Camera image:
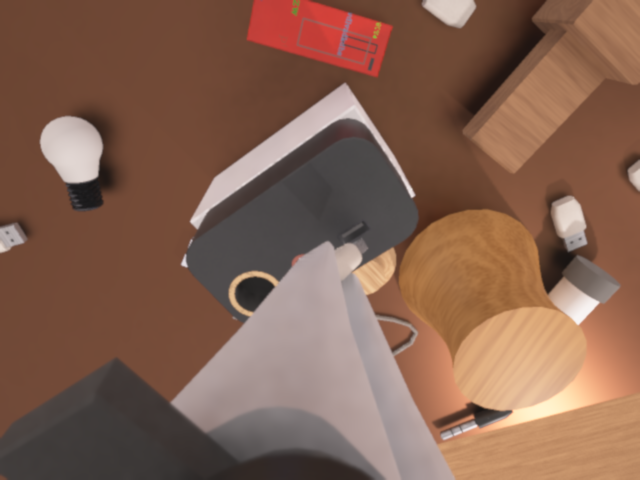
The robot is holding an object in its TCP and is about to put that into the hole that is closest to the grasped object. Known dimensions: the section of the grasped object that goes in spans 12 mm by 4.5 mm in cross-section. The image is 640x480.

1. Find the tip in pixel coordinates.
[352, 249]
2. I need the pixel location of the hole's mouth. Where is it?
[353, 232]
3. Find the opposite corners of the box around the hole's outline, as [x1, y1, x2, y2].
[337, 220, 370, 245]
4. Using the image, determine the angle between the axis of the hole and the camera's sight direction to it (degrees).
27
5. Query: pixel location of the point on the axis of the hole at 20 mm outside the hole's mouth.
[358, 257]
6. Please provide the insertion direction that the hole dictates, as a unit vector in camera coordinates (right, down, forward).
[-0.03, -0.44, 0.90]
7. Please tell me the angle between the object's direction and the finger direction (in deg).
25
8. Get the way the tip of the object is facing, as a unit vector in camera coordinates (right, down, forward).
[0.39, -0.28, 0.88]
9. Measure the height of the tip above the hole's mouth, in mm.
8.0
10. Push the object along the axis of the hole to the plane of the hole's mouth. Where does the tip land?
[351, 240]
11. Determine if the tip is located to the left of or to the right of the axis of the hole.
left
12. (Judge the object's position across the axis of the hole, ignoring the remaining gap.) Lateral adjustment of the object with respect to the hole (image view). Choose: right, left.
Right
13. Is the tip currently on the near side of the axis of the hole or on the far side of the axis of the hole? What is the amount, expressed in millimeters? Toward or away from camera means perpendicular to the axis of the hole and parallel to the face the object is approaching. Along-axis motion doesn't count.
3.0 mm to the far side
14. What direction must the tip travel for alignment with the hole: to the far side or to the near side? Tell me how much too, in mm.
3.0 mm to the near side
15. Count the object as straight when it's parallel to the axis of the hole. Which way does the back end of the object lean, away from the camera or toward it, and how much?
Toward the camera, 13 degrees.
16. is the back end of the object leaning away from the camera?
no
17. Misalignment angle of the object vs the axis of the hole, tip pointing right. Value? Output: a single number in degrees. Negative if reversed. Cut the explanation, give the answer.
+23
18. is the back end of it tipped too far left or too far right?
left
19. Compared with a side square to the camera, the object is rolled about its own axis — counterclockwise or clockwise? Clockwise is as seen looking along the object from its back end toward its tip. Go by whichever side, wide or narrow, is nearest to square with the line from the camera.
clockwise
